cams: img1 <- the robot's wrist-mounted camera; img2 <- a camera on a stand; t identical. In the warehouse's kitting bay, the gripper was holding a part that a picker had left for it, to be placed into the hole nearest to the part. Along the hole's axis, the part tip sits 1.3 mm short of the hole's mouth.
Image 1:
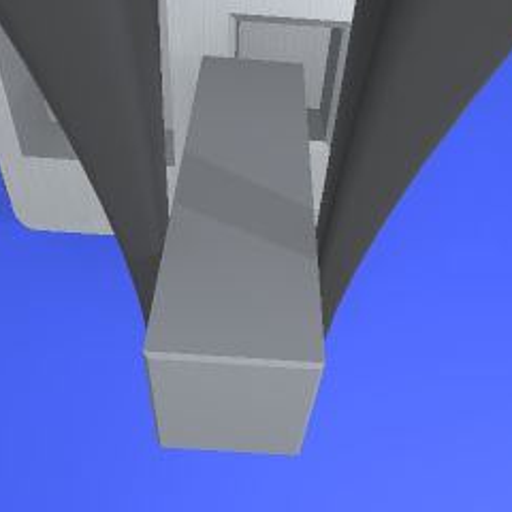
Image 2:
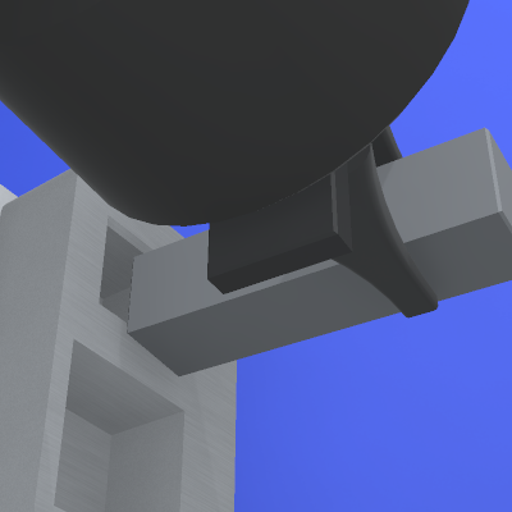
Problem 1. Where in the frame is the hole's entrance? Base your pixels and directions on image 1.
(284, 88)
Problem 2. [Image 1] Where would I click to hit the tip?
(249, 111)
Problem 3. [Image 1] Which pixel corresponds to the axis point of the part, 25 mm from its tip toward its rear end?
(246, 167)
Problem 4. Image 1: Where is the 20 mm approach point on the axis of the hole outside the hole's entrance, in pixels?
(285, 120)
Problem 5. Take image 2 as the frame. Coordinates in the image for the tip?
(154, 317)
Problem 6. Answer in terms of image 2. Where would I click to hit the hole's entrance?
(139, 284)
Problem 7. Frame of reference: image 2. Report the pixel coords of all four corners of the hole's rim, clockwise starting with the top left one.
(111, 223), (171, 269), (166, 345), (103, 301)
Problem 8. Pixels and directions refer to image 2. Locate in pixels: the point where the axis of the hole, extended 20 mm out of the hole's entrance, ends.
(203, 256)
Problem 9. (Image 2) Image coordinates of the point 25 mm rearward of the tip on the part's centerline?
(242, 288)
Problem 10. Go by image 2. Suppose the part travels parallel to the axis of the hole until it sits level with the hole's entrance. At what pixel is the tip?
(150, 319)
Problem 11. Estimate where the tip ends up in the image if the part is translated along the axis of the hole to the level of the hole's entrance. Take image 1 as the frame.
(249, 109)
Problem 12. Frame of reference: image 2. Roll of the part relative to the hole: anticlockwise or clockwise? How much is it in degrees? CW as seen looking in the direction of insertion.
1° clockwise
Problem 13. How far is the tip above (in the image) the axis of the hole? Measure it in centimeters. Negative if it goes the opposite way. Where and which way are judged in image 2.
-0.91
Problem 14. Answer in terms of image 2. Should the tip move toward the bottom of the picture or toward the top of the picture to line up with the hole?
Up
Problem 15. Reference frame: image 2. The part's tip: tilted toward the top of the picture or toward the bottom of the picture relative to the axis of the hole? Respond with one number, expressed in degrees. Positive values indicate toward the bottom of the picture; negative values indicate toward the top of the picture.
-4
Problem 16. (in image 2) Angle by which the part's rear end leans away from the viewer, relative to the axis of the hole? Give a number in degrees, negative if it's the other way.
4
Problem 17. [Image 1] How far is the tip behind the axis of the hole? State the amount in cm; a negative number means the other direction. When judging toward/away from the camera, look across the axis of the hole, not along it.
0.46
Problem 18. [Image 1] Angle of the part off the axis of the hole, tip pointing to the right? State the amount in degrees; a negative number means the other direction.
0
